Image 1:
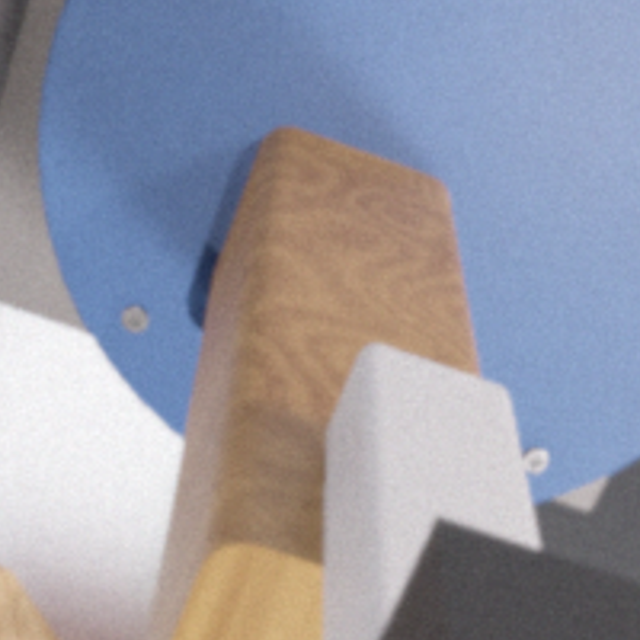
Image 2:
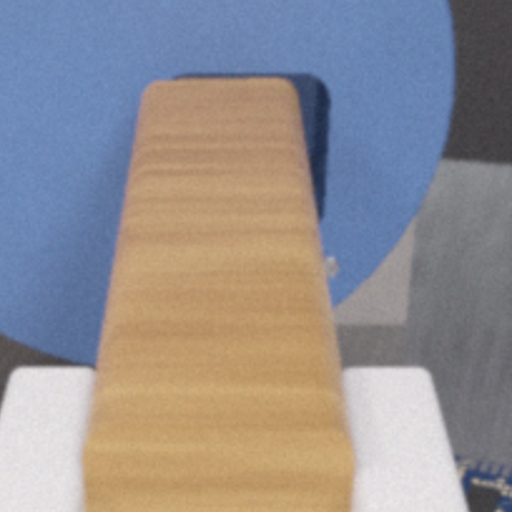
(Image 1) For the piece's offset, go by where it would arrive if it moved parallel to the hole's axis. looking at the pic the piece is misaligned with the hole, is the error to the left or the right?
to the right
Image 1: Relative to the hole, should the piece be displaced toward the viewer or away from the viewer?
Away from the viewer
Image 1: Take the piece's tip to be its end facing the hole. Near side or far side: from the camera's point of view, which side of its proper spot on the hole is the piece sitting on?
Near side
